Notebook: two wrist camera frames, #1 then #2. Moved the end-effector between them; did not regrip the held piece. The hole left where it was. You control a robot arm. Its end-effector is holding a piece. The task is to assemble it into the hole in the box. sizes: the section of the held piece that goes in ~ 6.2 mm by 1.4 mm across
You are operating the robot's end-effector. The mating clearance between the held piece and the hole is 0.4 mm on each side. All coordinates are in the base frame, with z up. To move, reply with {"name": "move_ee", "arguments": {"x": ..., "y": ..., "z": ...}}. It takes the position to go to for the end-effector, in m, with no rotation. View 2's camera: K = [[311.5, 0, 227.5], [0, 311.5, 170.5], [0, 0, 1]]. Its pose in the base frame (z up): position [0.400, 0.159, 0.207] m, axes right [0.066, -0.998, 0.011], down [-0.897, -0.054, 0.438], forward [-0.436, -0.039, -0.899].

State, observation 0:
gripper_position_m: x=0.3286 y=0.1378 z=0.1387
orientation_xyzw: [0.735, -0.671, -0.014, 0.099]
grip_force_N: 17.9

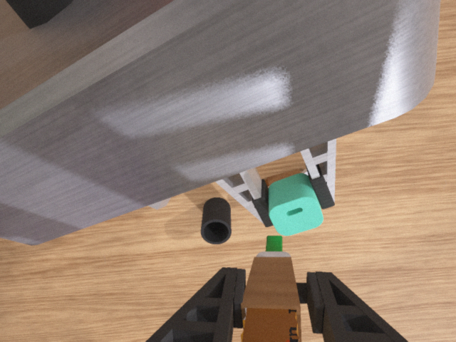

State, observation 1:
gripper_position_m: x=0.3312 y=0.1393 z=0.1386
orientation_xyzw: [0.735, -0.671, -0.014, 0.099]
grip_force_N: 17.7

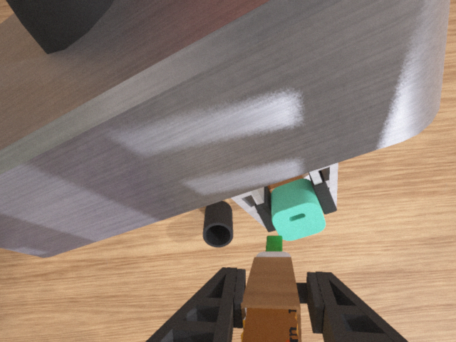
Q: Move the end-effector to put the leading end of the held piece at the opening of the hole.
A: {"name": "move_ee", "arguments": {"x": 0.3347, "y": 0.1289, "z": 0.1293}}
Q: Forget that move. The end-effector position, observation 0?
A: x=0.3286 y=0.1378 z=0.1387
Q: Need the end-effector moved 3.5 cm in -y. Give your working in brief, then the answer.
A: Now at x=0.3312 y=0.1393 z=0.1386
Move by x=0.0000 y=-0.0350 z=0.0000
x: 0.3312 + 0.0000 = 0.3312
y: 0.1393 - 0.0350 = 0.1043
z: 0.1386 + 0.0000 = 0.1386
So: {"name": "move_ee", "arguments": {"x": 0.3312, "y": 0.1043, "z": 0.1386}}
